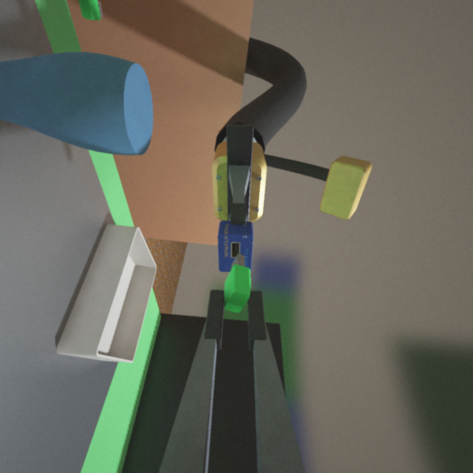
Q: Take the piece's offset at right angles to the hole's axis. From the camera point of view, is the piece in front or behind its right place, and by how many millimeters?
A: In front, 4.4 mm

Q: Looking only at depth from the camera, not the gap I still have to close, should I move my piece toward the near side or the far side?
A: Toward the far side.

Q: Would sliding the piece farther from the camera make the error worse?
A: No

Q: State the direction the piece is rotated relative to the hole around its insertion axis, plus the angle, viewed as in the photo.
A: clockwise, 21°

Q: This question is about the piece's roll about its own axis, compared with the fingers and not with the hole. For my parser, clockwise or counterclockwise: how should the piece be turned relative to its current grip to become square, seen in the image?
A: counterclockwise

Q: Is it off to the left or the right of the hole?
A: right

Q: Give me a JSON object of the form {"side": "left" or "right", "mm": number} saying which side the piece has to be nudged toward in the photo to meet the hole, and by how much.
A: {"side": "left", "mm": 1.5}

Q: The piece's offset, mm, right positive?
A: 1.5 mm
